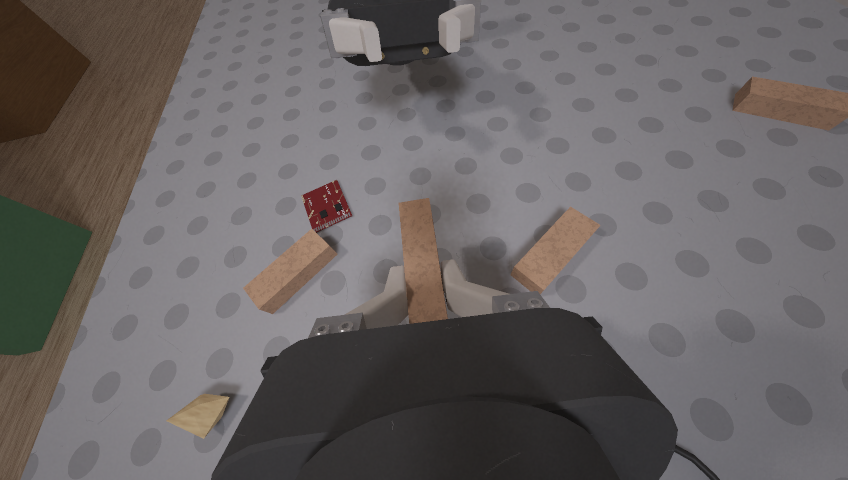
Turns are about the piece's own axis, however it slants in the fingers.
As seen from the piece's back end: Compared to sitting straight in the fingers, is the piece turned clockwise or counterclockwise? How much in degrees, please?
Counterclockwise, 4°
